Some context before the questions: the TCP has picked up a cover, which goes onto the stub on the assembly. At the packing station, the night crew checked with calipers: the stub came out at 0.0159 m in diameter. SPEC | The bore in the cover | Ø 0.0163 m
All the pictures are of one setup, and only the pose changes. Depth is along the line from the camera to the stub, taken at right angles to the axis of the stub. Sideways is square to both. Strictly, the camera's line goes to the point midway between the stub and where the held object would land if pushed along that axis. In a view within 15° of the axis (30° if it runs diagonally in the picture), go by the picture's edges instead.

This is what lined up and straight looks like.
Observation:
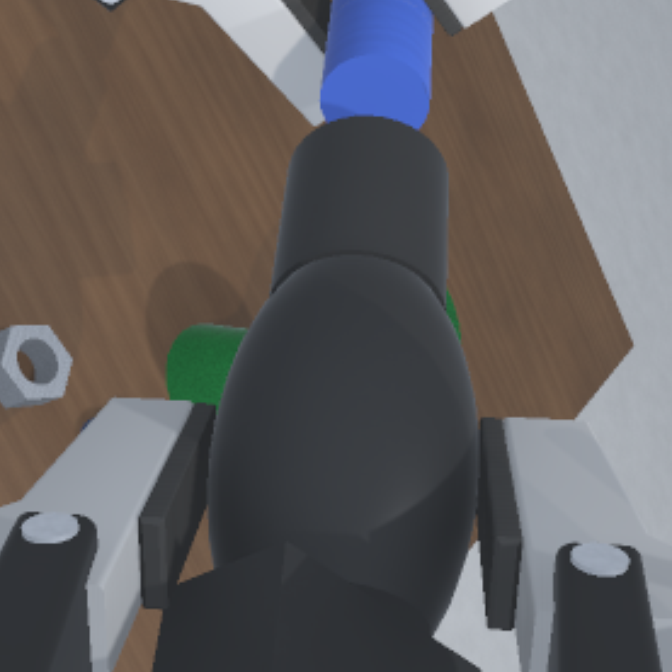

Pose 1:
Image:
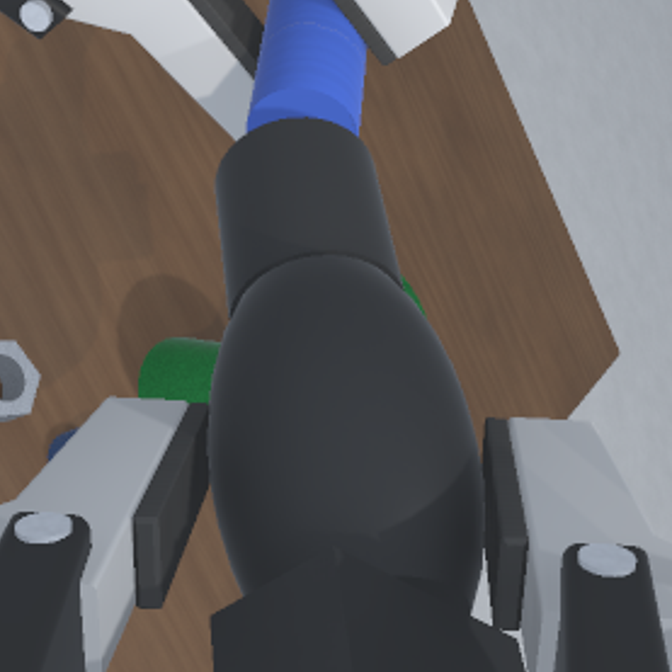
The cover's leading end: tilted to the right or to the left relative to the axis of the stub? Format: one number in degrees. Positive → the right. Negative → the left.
-11.8
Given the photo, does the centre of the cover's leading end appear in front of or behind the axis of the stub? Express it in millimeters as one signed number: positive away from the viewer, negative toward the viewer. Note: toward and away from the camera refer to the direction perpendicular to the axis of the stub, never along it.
0
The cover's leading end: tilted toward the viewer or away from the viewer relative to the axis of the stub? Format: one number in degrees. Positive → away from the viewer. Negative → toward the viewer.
1.8
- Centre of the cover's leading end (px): (295, 182)
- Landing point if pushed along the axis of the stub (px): (302, 134)
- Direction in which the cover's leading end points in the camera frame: [-0.13, -0.79, 0.60]
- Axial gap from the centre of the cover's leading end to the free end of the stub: 10 mm

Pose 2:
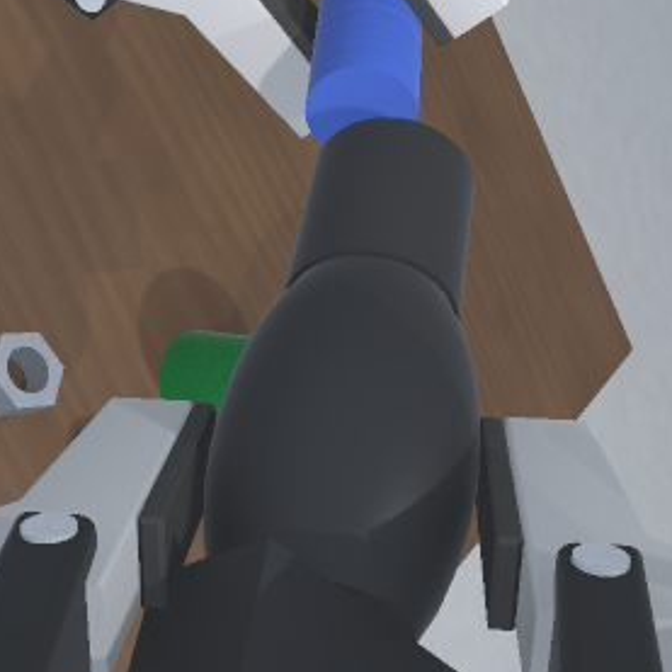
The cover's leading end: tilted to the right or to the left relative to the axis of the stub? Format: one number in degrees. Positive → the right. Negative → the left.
4.2
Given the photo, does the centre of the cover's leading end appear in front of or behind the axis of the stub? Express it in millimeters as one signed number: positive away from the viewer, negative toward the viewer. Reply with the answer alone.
2
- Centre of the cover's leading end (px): (393, 182)
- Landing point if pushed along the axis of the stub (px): (396, 126)
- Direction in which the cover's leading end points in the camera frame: [0.15, -0.79, 0.60]
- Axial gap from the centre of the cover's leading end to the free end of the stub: 12 mm

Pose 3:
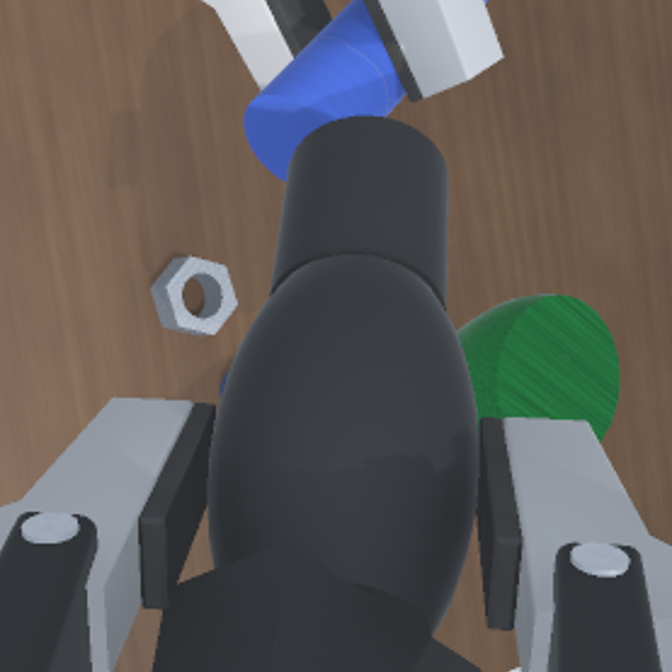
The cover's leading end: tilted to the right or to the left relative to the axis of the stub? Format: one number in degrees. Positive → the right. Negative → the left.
-21.9
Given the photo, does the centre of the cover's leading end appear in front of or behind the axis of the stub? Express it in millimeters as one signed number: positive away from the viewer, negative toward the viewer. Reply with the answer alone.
-12
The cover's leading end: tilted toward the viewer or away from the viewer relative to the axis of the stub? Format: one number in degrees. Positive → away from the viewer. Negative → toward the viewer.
15.3
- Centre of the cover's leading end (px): (368, 180)
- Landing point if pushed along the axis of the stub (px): (387, 157)
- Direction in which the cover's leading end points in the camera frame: [0.07, -0.79, 0.60]
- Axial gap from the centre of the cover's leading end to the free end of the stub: 5 mm

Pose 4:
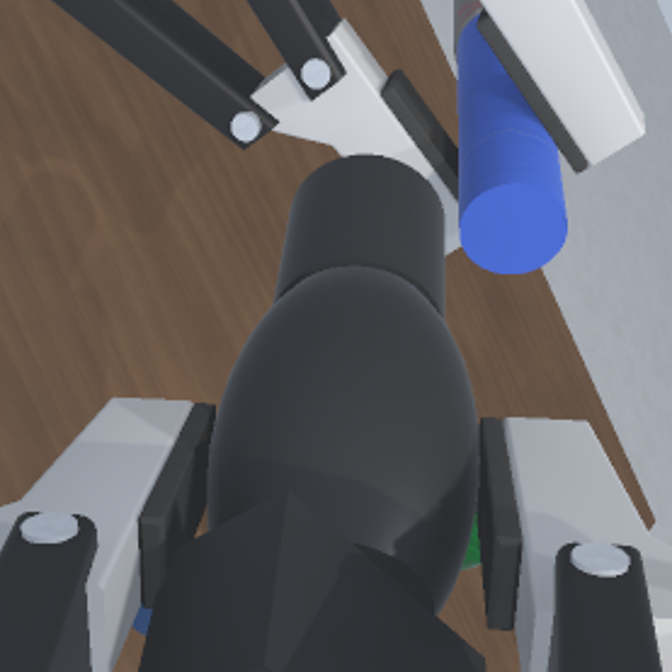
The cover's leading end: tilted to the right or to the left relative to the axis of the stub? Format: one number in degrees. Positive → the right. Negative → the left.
0.0
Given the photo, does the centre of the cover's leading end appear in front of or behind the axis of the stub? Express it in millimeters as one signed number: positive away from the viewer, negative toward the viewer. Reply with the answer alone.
-7
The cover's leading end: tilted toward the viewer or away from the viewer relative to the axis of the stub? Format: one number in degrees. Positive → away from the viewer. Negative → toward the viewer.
0.0
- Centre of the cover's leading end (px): (367, 222)
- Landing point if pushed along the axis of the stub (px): (369, 191)
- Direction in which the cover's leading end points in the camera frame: [0.07, -0.69, 0.72]
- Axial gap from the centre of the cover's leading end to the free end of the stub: 8 mm

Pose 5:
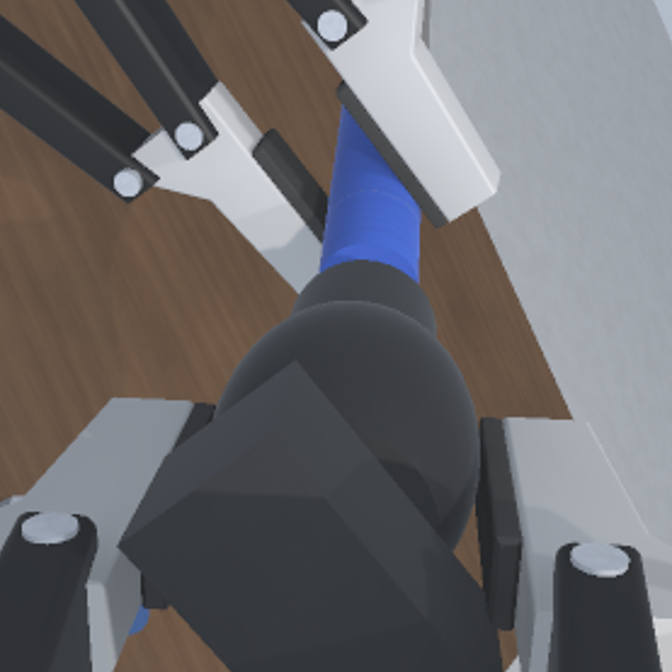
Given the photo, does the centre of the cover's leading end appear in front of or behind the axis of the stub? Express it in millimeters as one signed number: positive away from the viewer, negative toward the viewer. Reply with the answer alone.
-2
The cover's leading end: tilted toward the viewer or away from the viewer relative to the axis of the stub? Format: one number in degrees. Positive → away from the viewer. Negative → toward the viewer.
22.9
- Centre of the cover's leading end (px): (362, 331)
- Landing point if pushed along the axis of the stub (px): (367, 277)
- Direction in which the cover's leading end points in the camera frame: [0.06, -0.35, 0.93]
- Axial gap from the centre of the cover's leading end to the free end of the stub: 14 mm

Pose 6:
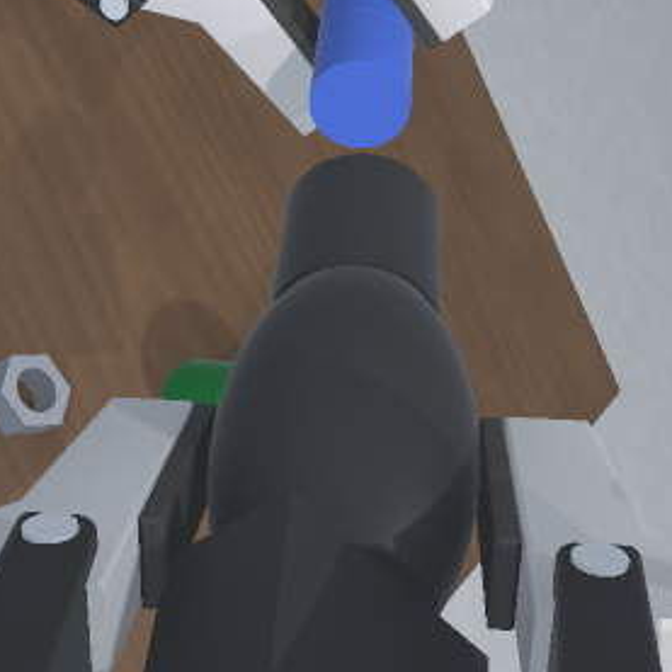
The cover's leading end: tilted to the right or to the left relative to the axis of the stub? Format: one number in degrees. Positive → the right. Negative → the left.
-0.2
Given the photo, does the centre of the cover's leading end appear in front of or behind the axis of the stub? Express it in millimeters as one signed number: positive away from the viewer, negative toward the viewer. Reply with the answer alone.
0
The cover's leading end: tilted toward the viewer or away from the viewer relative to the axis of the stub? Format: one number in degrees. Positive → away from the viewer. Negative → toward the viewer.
6.1
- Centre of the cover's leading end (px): (362, 221)
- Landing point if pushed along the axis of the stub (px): (371, 105)
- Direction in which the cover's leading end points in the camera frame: [0.06, -0.69, 0.72]
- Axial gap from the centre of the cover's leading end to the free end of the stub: 28 mm

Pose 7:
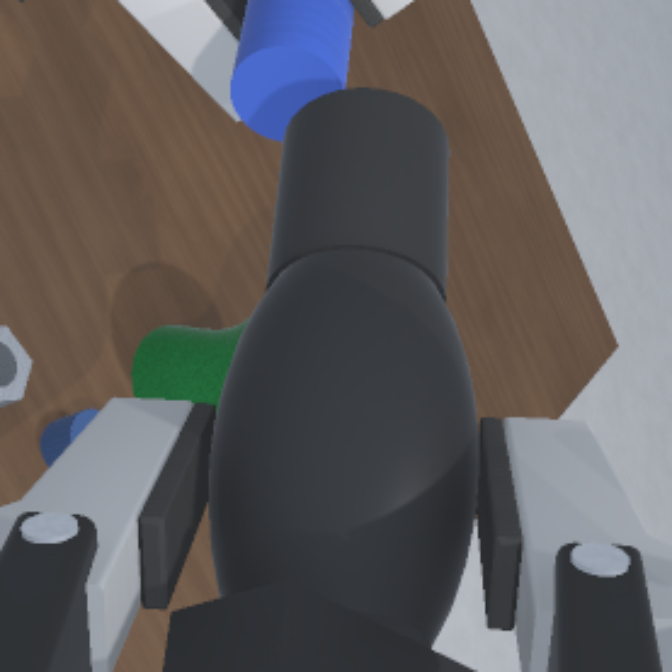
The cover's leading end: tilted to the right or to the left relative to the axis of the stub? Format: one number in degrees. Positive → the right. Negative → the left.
-1.2
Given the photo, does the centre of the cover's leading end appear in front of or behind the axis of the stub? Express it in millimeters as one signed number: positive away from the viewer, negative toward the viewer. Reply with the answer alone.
-2
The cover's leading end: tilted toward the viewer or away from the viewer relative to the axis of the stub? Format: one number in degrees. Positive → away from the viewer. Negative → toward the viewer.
-7.3
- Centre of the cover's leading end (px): (366, 148)
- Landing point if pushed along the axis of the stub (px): (370, 94)
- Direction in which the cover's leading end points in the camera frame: [0.06, -0.87, 0.50]
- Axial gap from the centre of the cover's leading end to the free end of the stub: 11 mm
